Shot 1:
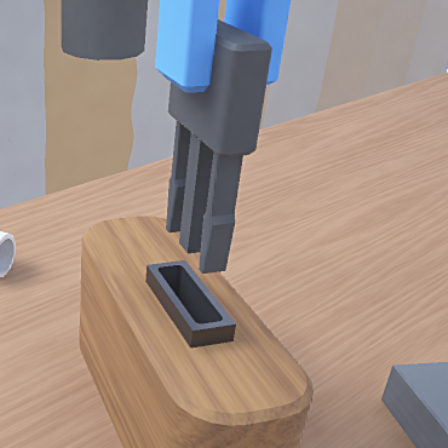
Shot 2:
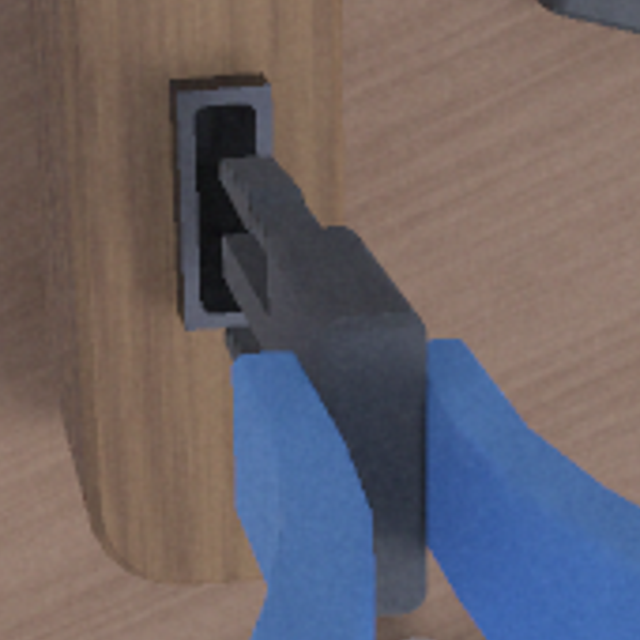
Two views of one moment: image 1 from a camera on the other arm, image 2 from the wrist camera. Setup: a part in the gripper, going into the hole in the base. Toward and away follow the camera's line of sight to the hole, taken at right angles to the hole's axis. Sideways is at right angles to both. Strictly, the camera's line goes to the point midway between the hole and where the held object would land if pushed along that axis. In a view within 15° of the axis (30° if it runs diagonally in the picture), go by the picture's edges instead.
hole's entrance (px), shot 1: (188, 292)
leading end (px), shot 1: (194, 248)
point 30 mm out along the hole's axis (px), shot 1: (202, 181)
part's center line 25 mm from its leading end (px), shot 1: (206, 150)
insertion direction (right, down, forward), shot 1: [-0.01, 0.86, 0.51]
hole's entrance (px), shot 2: (227, 210)
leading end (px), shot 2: (248, 252)
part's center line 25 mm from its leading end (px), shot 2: (304, 347)
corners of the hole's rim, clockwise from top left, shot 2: (193, 106), (255, 101), (260, 310), (200, 315)
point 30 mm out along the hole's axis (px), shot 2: (288, 313)
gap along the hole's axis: 12 mm
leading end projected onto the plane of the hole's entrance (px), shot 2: (225, 212)
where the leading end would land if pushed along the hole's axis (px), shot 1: (188, 291)
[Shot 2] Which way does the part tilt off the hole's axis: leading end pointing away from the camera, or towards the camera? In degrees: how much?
0.0°
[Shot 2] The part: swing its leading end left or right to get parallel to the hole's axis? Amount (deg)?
0.1° right
